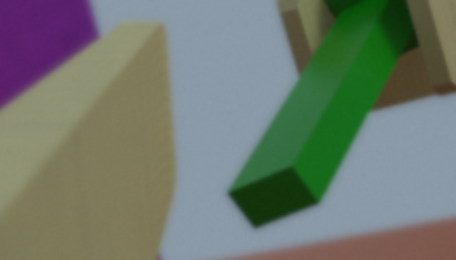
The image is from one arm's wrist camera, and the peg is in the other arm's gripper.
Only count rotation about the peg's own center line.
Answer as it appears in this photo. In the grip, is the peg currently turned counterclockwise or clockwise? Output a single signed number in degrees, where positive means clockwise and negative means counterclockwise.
-11
